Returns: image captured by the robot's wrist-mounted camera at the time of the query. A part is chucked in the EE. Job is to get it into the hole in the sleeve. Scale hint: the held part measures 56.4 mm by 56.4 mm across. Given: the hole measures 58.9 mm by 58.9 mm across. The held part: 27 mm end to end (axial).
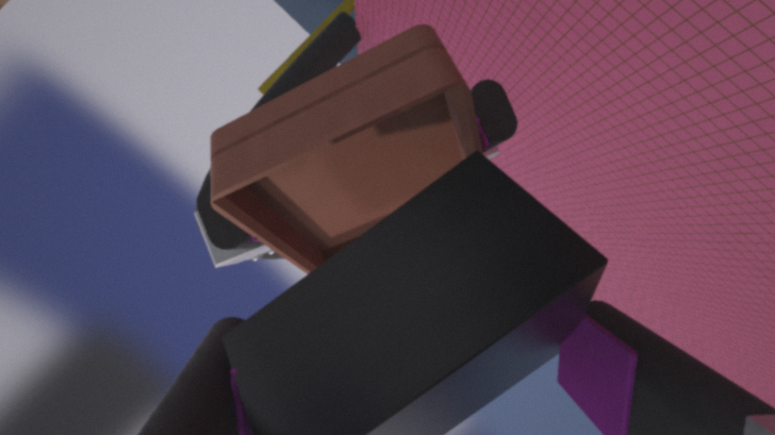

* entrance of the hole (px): (373, 211)
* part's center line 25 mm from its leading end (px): (459, 390)
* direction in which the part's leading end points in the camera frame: [-0.46, -0.66, 0.60]
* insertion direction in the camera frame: [-0.20, -0.81, 0.55]
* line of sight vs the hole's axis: 57.1 degrees
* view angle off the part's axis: 66.3 degrees
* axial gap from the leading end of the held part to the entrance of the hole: 28 mm
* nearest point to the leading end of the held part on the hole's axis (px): (399, 300)
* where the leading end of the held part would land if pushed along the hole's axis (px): (365, 200)
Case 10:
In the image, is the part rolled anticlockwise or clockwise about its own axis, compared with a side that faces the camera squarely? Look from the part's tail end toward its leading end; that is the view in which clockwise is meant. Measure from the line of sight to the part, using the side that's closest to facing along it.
anticlockwise
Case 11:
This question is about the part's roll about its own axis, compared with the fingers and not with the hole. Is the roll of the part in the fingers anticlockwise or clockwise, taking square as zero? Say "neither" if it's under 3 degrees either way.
anticlockwise
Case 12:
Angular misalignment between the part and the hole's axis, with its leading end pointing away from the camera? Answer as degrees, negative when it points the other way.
3.9
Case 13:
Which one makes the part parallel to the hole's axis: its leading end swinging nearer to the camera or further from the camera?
nearer
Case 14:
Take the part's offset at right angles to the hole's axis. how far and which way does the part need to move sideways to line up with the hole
1 mm right
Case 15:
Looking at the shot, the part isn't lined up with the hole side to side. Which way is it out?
Left
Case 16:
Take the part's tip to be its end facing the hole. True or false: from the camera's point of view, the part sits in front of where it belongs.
True
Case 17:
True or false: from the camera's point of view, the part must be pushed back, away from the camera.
True
